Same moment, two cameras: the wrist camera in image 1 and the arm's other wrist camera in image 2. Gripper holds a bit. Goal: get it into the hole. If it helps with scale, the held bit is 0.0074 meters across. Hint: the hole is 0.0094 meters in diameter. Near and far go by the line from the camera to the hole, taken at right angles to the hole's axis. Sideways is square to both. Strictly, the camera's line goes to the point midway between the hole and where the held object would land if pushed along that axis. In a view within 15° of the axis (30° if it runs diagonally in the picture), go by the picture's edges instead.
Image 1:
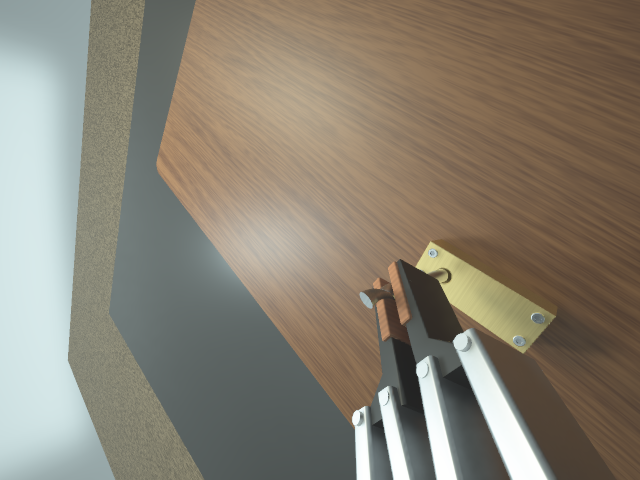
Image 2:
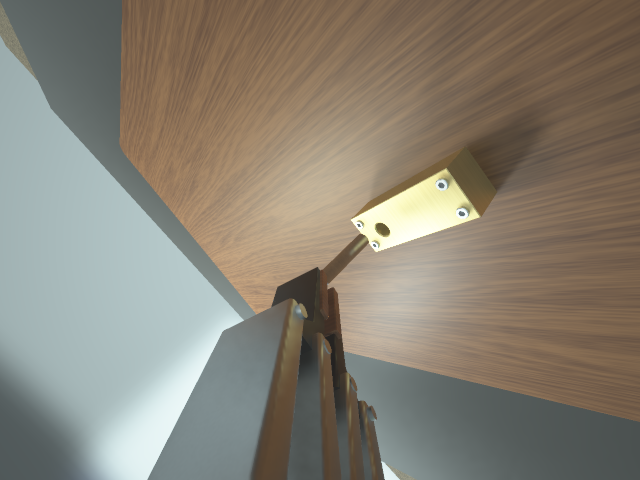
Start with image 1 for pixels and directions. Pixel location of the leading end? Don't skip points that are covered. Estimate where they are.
(441, 275)

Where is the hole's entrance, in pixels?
(443, 276)

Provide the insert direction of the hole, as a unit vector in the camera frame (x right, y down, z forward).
[0.63, -0.06, 0.77]

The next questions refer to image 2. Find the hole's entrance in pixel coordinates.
(382, 229)

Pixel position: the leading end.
(364, 238)

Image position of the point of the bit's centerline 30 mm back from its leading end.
(330, 272)

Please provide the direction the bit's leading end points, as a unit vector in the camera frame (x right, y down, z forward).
[0.65, -0.58, 0.49]

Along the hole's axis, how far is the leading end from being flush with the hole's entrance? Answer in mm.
16.1 mm

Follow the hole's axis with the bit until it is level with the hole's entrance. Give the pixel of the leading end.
(379, 222)

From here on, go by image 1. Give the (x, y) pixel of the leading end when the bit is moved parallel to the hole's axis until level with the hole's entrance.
(450, 271)

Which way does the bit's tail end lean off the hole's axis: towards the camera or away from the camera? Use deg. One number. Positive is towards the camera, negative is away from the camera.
0

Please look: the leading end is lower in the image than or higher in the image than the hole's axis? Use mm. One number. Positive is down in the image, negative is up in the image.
-0.8

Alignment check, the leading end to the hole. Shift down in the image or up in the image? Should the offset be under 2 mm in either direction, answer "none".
none

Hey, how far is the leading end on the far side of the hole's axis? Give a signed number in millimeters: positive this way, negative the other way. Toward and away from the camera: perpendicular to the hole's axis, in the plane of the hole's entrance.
-5.4

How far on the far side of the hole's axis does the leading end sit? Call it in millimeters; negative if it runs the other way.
-5.4

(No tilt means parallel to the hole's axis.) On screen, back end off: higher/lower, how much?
Higher, 2°

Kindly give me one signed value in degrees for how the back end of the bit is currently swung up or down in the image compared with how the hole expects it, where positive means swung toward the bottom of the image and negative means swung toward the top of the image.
-2°

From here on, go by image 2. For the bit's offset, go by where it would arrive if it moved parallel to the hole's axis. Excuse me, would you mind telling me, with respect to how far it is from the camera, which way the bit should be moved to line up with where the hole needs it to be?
Farther from the camera

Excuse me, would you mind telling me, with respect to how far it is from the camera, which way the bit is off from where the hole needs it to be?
Too near the camera
